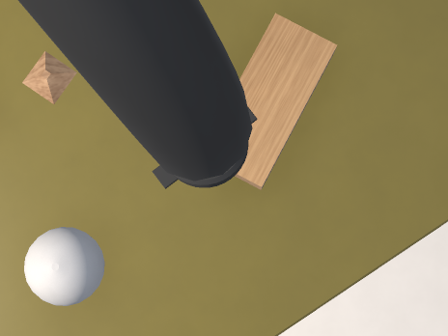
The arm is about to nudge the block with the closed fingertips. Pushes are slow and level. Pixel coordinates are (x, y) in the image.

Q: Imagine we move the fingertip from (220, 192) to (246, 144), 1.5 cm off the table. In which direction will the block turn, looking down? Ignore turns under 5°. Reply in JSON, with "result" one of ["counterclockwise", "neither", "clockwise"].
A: {"result": "neither"}
